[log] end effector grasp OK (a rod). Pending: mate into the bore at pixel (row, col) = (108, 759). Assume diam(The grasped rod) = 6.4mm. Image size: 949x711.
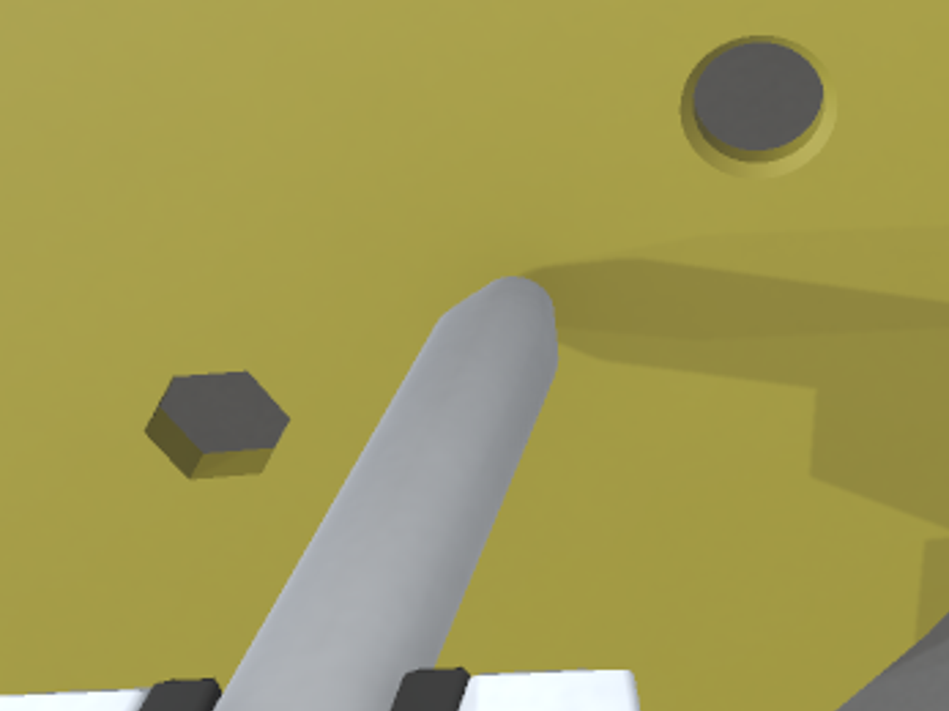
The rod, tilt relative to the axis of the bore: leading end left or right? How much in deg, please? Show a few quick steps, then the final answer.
Leading end at (515, 310)
20 mm back along its center line: (372, 600)
If it were straight, that would be at (438, 587)
The difference has a component of 65.0 px left
At about 26.87 px/mm, that's 65.0 / 26.87 = 2.4 mm
Its tail end leans asin(2.4 / 20) = 7° that way, so its leading end points right
Final answer: 7° right
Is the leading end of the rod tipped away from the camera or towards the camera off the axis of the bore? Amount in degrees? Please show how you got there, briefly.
Leading end at (515, 310)
20 mm back along its center line: (372, 600)
If it were straight, that would be at (438, 587)
The difference has a component of 18.5 px away from the camera
At about 21.53 px/mm, that's 18.5 / 21.53 = 0.9 mm
Its tail end leans asin(0.9 / 20) = 3° that way, so its leading end points towards the camera
Final answer: 3° towards
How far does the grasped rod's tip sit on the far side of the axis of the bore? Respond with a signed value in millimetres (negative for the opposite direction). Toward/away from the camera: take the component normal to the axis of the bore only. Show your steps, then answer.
Leading end at (515, 310), bore at (759, 108)
Gap along the axis ≈ 1.3 mm
Pushed straight in, it lands at (518, 297)
Its miss has a component of 210.7 px away from the camera
Scale that way ≈ 17.15 px/mm
Offset = 210.7 / 17.15 = 12.3 mm
Final answer: 12.3
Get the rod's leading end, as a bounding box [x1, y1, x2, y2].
[476, 276, 553, 342]
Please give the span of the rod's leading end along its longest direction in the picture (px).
77
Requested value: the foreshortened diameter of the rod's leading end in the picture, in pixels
65
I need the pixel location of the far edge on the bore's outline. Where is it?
(749, 168)
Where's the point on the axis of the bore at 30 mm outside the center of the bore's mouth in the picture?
(770, 480)
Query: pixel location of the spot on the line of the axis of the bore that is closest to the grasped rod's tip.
(759, 118)
